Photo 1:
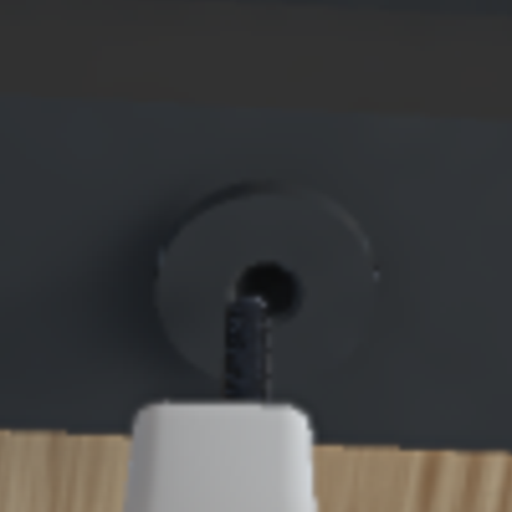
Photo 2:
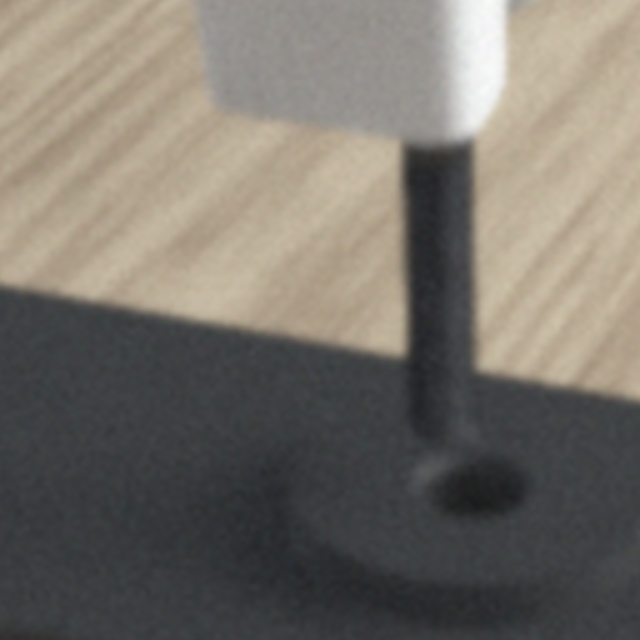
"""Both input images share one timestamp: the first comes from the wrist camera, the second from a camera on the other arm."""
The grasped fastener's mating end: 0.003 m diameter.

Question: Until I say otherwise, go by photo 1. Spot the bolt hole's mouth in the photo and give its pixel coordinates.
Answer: [266, 293]
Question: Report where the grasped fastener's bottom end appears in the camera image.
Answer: [246, 312]
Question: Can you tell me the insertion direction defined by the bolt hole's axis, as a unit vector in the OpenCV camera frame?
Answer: [-0.01, -0.39, 0.92]
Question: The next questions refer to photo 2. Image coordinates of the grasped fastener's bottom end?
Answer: [442, 425]
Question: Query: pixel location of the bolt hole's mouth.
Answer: [471, 484]
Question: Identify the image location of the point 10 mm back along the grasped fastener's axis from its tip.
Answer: [438, 229]
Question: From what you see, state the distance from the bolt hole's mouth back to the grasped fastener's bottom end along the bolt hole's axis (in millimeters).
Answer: 2.7
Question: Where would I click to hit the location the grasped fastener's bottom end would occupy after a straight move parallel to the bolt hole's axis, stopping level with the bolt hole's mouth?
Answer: [441, 479]
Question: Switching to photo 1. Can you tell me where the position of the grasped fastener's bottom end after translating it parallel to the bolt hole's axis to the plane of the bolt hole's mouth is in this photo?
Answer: [247, 293]
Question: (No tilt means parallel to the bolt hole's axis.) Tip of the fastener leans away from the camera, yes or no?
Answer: No
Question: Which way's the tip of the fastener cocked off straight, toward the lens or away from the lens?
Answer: Toward
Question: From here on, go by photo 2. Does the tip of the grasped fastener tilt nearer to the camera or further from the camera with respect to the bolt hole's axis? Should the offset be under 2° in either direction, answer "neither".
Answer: Further
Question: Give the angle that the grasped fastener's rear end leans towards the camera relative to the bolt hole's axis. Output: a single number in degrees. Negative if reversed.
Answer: 8
